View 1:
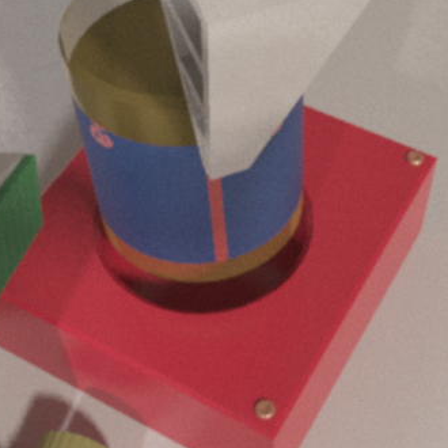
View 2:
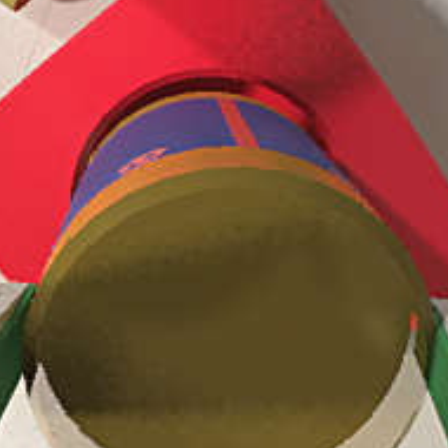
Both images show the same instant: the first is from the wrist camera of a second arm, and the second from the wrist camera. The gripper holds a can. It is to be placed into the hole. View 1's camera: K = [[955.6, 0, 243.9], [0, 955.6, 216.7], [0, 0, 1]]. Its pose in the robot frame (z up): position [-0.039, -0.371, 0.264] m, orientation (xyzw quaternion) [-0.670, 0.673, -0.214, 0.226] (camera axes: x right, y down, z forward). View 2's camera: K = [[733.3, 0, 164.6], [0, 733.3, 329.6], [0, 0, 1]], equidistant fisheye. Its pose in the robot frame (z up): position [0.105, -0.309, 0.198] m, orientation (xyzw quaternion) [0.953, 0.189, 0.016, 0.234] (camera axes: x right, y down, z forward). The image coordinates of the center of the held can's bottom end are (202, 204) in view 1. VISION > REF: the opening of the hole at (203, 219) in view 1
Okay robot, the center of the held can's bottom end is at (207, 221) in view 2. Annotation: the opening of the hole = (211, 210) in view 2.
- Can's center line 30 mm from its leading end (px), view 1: (193, 129)
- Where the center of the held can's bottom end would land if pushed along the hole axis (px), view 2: (207, 209)
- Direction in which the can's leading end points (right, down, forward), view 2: [0.00, -0.45, 0.89]
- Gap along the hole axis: 8.2 mm
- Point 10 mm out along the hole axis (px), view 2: (211, 224)
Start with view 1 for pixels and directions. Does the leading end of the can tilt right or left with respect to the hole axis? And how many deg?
Right, 1°
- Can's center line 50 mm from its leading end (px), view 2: (224, 324)
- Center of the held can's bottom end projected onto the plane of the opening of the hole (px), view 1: (204, 221)
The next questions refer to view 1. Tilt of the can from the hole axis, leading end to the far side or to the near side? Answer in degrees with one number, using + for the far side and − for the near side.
-3
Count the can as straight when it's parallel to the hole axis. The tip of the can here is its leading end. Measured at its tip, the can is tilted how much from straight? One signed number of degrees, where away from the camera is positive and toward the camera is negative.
-3°
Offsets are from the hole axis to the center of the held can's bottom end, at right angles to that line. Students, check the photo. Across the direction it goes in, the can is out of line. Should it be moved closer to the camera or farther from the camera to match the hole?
Farther
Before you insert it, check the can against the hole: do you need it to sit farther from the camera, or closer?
Farther
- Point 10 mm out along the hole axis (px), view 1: (201, 198)
